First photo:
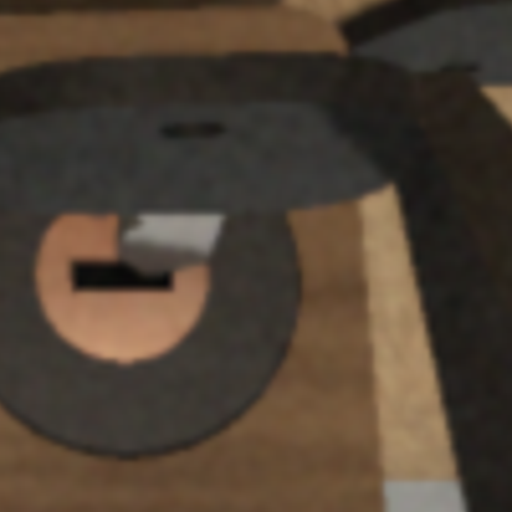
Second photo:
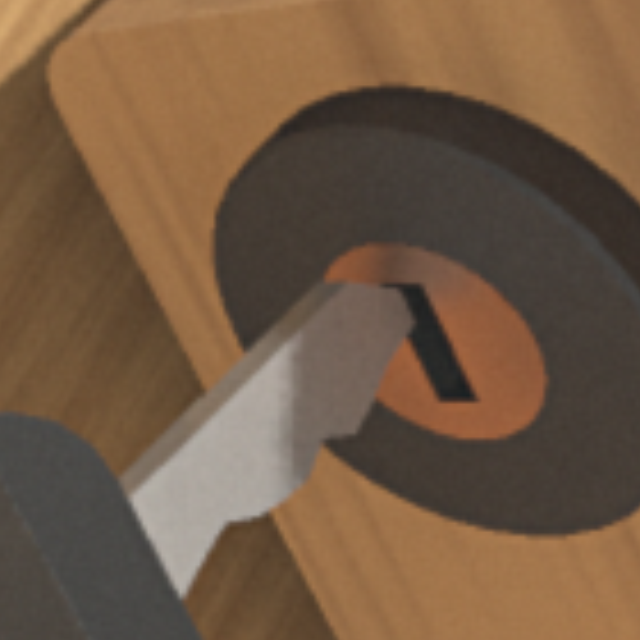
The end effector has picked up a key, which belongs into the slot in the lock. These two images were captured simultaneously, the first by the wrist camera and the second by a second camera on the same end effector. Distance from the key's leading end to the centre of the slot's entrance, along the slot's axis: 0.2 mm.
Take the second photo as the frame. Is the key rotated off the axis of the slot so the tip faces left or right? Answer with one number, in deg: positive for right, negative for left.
2.5
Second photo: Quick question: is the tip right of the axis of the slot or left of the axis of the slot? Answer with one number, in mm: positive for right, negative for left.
-3
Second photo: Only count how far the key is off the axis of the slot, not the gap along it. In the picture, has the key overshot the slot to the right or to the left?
It has overshot to the left.
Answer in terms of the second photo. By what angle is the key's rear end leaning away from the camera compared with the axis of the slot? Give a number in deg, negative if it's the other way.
1.3
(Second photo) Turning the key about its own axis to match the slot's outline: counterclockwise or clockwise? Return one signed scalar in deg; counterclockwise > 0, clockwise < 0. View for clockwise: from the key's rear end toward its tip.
0.0
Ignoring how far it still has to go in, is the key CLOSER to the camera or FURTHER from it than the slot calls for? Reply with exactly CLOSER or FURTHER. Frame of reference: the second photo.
CLOSER
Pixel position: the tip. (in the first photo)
[154, 259]
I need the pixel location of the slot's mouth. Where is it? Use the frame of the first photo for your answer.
[121, 275]
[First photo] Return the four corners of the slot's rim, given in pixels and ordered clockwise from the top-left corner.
[69, 258], [172, 256], [174, 291], [70, 293]
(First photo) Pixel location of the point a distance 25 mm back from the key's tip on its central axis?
[172, 184]
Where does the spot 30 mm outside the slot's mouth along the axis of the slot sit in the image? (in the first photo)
[127, 205]
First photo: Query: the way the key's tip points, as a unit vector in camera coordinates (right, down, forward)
[0.11, 0.35, 0.93]
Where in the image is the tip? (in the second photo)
[392, 306]
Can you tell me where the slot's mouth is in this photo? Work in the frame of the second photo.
[430, 342]
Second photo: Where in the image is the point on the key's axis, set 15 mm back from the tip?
[228, 471]
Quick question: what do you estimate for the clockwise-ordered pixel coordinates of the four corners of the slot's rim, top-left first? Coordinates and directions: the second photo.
[380, 283], [422, 281], [480, 401], [438, 400]
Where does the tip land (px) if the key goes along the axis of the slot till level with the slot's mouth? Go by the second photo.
[394, 303]
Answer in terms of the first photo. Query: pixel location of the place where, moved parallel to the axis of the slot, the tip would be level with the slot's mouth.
[154, 260]
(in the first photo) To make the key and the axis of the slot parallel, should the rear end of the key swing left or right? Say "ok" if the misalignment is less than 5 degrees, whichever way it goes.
ok
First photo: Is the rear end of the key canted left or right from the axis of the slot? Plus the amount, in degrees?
1.3 degrees right
